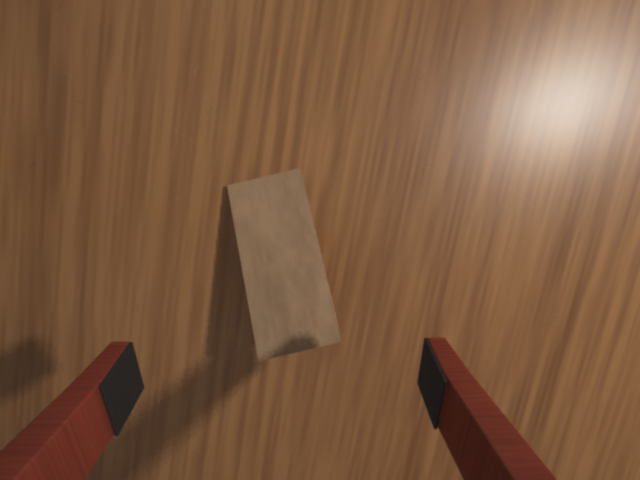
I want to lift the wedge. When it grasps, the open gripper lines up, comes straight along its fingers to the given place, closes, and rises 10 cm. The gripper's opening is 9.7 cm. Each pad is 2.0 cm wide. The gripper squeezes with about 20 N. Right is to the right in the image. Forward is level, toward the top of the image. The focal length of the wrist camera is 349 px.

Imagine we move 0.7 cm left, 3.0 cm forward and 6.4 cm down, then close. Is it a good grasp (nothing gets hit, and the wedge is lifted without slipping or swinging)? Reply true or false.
true
